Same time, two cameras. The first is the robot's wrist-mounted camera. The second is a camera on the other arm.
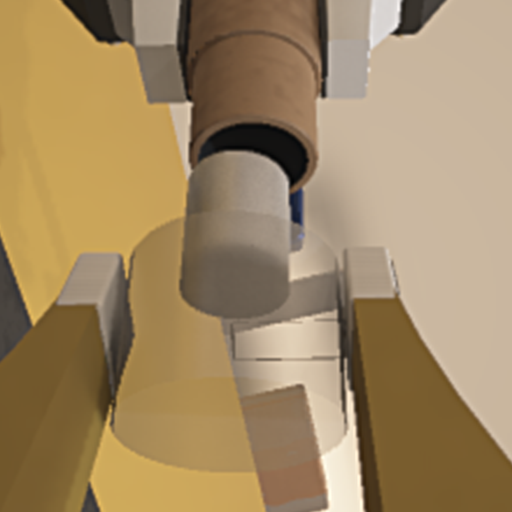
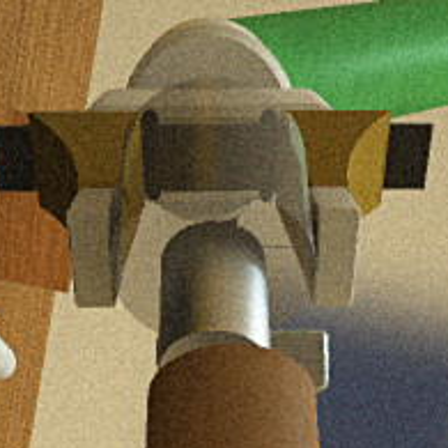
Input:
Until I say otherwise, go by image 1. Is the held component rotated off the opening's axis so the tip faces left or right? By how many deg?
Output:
right, 1 degree

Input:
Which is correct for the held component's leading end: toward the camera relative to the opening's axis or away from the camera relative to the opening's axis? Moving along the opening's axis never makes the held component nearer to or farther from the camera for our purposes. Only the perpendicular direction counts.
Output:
toward

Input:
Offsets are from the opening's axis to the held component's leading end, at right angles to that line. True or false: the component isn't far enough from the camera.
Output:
True

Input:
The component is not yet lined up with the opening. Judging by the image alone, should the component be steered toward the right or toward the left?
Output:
Toward the right

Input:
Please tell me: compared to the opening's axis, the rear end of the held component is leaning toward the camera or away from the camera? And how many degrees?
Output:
toward, 1 degree
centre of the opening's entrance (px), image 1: [253, 161]
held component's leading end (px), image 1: [238, 184]
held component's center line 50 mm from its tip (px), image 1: [230, 424]
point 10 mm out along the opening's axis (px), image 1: [253, 200]
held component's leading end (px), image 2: [214, 368]
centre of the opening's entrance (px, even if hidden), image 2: [230, 397]
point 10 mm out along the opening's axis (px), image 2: [230, 348]
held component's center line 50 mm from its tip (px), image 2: [211, 172]
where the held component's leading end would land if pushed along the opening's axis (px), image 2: [214, 415]
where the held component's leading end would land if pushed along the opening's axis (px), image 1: [239, 145]
